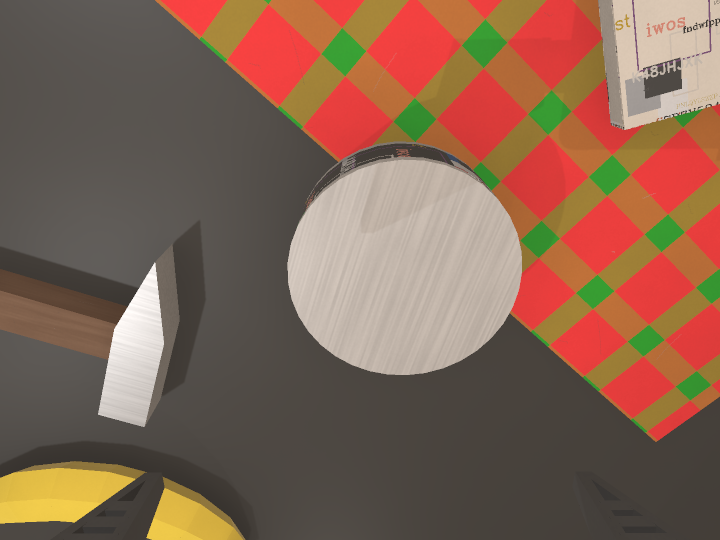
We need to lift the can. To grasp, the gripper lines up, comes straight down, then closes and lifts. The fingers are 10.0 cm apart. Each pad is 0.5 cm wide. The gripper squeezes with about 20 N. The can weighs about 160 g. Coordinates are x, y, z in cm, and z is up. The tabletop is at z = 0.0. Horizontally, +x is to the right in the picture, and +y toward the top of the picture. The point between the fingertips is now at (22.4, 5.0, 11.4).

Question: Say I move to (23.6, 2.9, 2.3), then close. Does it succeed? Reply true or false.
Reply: false
